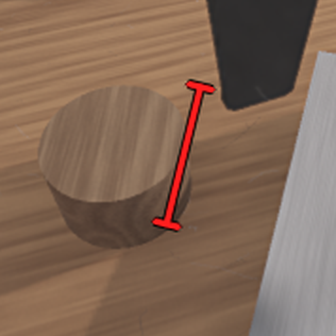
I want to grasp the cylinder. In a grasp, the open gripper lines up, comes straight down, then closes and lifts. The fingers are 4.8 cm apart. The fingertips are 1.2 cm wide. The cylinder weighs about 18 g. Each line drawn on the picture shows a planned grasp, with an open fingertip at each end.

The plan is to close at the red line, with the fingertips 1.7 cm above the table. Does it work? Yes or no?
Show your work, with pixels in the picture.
Open fingertips: (166, 224) and (200, 86)
Way in: clear.
The fingers overlap it by 0.7 cm from their tips.
They meet a corner or a slope.
That's too steep for friction to hold.
Answer: No
